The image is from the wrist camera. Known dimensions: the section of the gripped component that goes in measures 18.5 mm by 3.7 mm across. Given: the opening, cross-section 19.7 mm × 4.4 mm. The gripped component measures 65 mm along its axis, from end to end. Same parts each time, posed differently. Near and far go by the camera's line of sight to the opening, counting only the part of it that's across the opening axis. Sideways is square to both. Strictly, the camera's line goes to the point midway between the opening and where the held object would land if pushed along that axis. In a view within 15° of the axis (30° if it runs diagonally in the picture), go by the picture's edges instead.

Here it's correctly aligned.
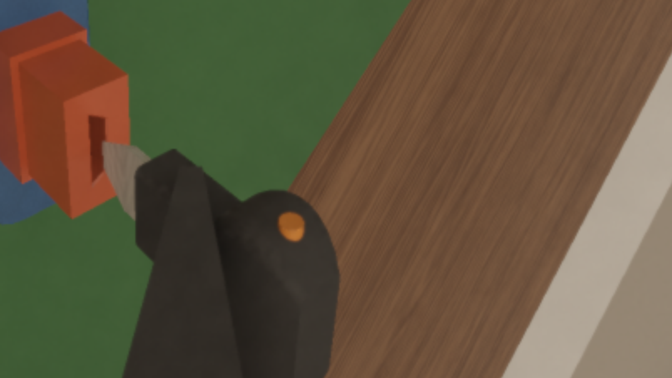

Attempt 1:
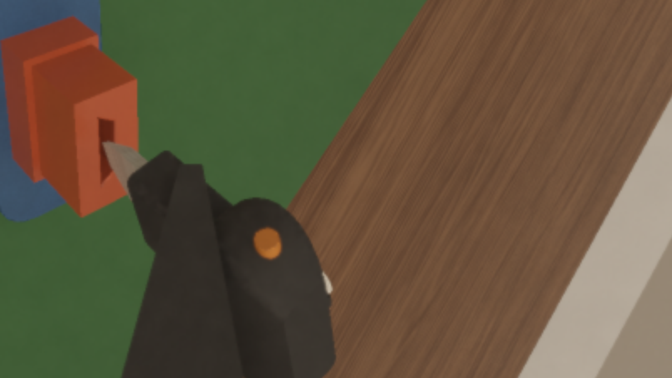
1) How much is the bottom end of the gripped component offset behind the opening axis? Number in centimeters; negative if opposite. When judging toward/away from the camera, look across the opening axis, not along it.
-0.56

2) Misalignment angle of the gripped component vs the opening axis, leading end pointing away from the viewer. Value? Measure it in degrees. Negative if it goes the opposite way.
0

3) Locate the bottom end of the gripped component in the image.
(108, 151)

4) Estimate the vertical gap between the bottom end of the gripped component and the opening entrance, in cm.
0.58

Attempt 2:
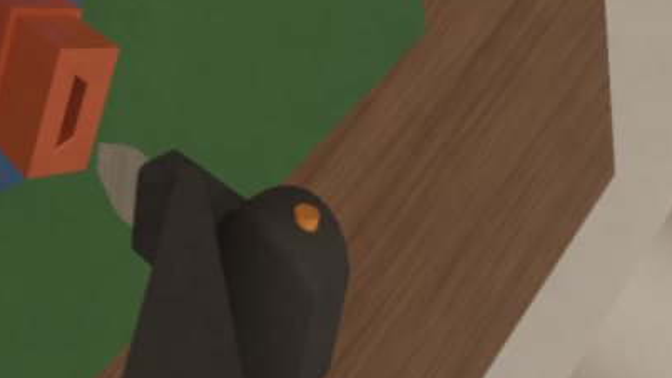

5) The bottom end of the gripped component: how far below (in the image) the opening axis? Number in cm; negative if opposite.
+0.35

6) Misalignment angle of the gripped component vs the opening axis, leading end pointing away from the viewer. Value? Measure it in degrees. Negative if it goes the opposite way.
-2

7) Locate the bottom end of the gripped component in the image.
(100, 156)

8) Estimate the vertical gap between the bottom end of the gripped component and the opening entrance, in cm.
1.33

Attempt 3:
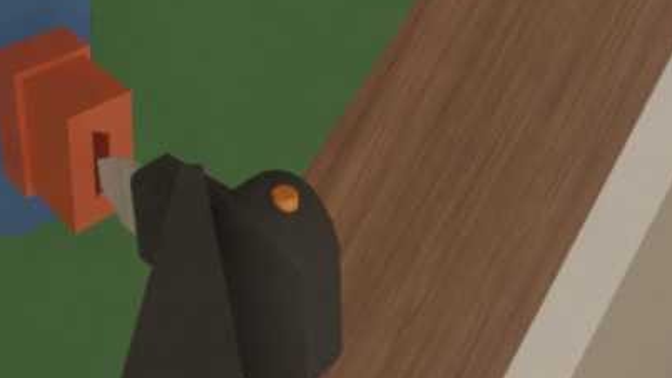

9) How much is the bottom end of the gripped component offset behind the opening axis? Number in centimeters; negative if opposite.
-0.12

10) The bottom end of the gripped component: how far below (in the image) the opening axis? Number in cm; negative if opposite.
+0.17

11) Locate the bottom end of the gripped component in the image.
(101, 172)

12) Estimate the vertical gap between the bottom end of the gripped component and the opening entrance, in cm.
0.26

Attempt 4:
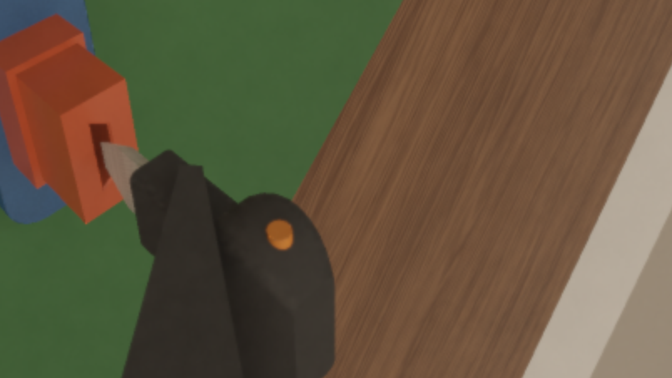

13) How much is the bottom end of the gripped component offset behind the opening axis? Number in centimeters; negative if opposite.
0.00

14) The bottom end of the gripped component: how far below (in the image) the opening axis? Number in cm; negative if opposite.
-0.01

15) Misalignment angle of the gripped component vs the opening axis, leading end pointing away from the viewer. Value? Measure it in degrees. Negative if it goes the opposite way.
-1

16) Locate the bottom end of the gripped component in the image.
(105, 153)

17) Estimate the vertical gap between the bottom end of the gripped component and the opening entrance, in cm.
0.02

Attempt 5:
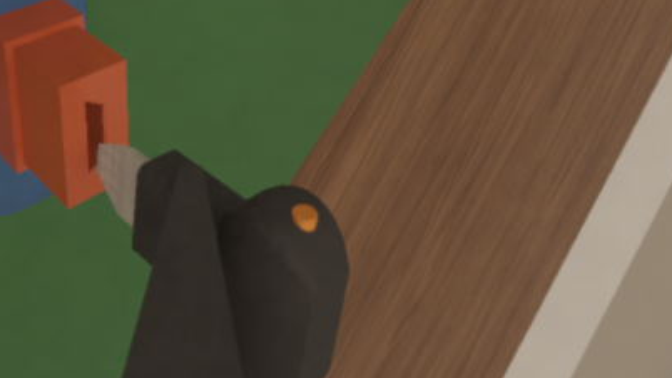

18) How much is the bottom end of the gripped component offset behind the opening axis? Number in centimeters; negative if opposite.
+0.52

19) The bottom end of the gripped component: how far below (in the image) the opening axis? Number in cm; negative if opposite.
+0.29

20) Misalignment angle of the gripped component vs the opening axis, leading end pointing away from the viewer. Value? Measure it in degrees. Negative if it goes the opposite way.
-2

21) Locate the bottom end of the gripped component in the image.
(100, 156)

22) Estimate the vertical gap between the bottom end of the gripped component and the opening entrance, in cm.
0.04

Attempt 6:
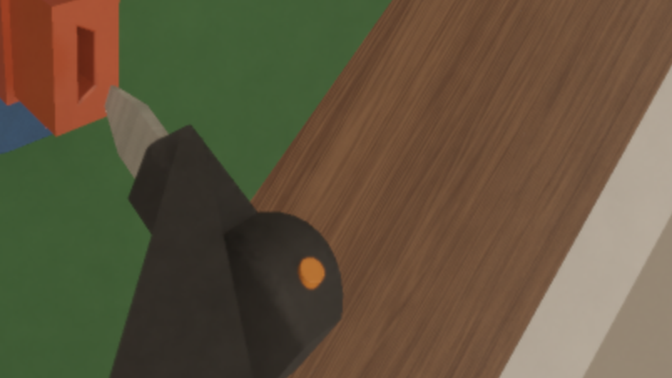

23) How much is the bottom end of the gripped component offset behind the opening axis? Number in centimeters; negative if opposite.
+0.24

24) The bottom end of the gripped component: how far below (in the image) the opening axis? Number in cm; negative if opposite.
+0.23

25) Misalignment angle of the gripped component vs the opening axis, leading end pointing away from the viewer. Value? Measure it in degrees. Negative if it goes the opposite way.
-18

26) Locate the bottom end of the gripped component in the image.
(110, 94)

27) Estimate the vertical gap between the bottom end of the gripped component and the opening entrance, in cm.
0.98

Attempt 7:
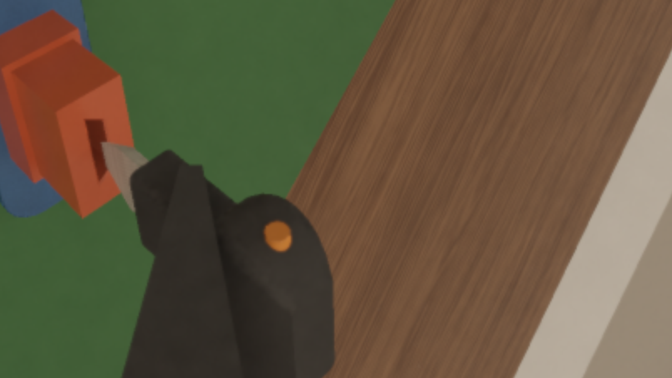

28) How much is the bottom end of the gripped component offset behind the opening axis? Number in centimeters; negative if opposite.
+0.02

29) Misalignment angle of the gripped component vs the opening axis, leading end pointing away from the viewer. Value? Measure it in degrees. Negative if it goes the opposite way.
0

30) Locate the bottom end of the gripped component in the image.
(106, 152)

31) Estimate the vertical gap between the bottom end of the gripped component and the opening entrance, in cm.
0.20
